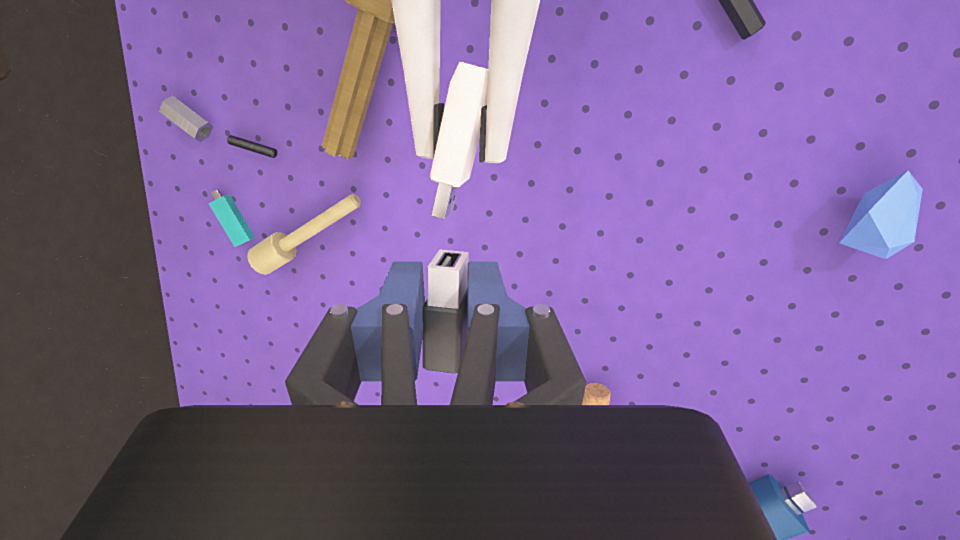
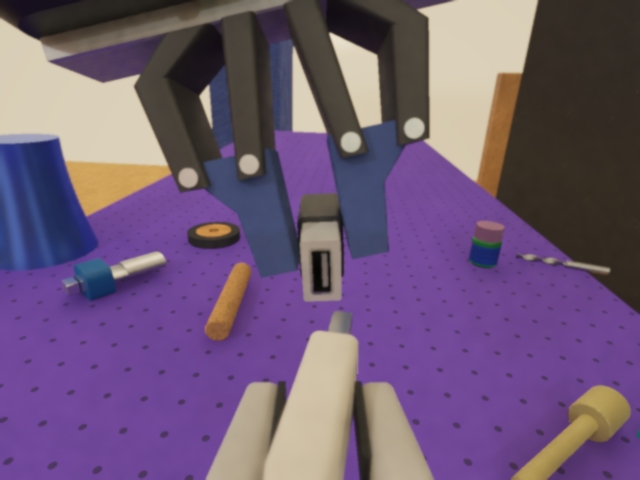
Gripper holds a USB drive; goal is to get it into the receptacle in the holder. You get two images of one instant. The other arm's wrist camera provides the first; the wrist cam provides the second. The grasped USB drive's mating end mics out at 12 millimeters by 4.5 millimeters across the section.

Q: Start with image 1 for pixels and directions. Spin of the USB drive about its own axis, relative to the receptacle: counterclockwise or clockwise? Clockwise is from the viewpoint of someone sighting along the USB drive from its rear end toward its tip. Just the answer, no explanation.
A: Clockwise
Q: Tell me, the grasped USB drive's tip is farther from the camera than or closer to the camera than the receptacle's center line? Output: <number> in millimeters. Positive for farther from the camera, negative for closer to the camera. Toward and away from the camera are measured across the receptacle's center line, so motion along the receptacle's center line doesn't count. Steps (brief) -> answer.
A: Image 1: tip at [442, 213], receptacle at [448, 259]
Image 2: tip at [342, 331], receptacle at [321, 271]
Let g be the gap along the axis, d the offset away from image 1's camera, and s the offset to the right in image 1
s ≈ -2.5 mm
In image 1 it looks 15.3 mm out along the axis: 0.94 g + 0.35 d = 15.3
In image 2 it looks 14.4 mm out along the axis: 0.47 g + 0.86 d + 0.21 s = 14.4
Solving: g = 12.3 mm, d = 10.6 mm
Answer: 10.6
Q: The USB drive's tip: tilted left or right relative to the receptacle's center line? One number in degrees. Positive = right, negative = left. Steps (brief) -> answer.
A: Tip at [442, 213]
30 mm back along its center line: [463, 123]
If it were straight, that would be at [443, 120]
The difference has a component of 19.2 px right
At about 3.21 px/mm, that's 19.2 / 3.21 = 6.0 mm
Its rear end leans asin(6.0 / 30) = 12° that way, so its tip points left
Answer: -12
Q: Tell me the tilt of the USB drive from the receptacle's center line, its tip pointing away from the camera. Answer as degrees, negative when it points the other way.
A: 2
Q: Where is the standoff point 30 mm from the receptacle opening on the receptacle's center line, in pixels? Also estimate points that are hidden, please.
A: [451, 166]
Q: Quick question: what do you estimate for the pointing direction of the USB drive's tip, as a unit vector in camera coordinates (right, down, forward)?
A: [-0.24, 0.89, 0.39]
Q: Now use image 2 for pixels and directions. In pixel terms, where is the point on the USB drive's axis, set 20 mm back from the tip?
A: [327, 395]
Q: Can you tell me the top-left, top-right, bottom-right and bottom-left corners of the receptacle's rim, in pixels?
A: [310, 250], [330, 250], [331, 292], [313, 292]
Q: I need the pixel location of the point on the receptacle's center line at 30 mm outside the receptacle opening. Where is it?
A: [322, 347]
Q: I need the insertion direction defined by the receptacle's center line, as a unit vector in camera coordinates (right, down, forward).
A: [0.00, -0.41, 0.91]
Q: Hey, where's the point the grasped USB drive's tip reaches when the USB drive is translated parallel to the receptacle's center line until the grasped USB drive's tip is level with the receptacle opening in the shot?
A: [340, 303]
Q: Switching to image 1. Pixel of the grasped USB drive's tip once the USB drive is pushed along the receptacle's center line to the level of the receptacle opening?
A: [441, 248]
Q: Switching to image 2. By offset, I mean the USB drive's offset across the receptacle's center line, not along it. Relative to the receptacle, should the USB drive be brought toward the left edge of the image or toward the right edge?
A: It should be brought toward the left edge.
